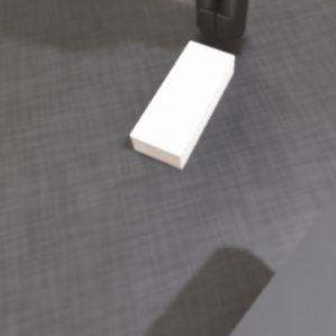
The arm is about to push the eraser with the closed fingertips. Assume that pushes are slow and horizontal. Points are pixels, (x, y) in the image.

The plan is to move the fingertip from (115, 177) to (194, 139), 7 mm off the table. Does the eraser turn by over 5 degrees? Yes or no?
Yes
